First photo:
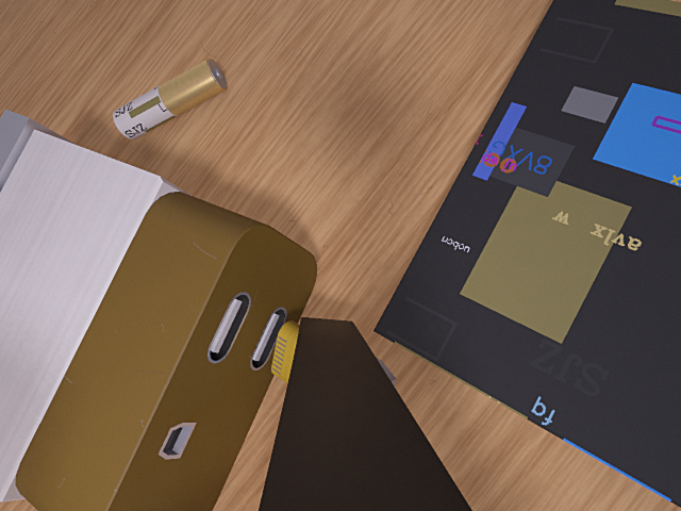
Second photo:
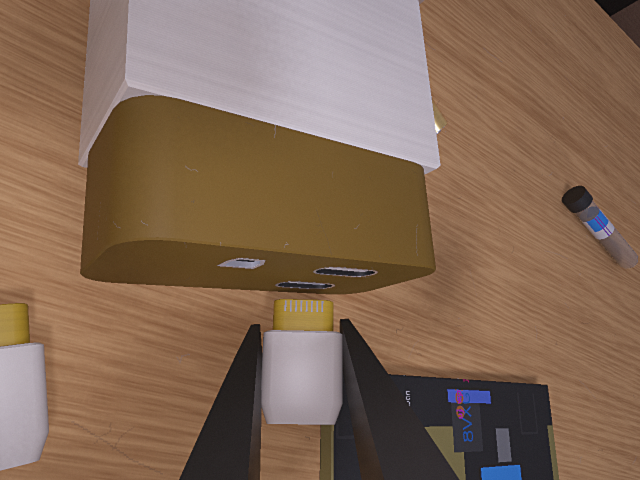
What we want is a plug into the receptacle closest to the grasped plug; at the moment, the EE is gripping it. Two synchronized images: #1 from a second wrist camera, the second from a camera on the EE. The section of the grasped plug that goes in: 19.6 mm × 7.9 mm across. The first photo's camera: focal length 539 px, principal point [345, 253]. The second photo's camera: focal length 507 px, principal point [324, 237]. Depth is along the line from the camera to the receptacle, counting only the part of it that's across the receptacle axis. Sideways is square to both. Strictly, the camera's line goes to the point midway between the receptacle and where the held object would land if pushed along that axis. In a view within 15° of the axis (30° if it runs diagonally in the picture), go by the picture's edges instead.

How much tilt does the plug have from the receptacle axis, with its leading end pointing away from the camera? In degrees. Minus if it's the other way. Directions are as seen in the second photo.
3.2

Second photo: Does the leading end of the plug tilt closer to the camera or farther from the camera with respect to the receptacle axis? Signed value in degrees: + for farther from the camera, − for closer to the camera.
3.2
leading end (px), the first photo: [282, 347]
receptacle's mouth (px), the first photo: [269, 338]
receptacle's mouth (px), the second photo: [305, 285]
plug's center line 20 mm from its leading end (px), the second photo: [302, 364]
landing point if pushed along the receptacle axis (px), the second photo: [303, 285]

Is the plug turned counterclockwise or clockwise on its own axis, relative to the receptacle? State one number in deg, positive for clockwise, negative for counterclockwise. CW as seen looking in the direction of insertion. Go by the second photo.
-31.8

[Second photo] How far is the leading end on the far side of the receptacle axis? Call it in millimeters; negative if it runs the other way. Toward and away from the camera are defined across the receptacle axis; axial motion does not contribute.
0.3

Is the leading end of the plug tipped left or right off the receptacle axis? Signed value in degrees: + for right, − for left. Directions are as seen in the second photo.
4.4

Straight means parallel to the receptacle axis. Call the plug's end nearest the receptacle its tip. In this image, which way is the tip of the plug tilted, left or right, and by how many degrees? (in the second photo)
Right, 4.4 degrees
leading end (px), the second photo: [303, 301]
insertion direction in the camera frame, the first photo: [-0.83, -0.32, 0.46]
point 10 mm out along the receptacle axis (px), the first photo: [294, 351]
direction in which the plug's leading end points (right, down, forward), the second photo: [0.01, -0.95, 0.32]
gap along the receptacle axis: 5.3 mm

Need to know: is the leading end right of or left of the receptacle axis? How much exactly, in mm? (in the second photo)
0.9 mm left

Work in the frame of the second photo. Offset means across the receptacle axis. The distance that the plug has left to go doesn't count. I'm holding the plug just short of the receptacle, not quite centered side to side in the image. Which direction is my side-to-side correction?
Rightward.
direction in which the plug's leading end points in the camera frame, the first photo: [-0.79, -0.40, 0.47]
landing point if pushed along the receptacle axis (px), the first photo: [269, 340]

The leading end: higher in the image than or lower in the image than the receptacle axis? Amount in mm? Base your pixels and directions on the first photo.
0.5 mm lower
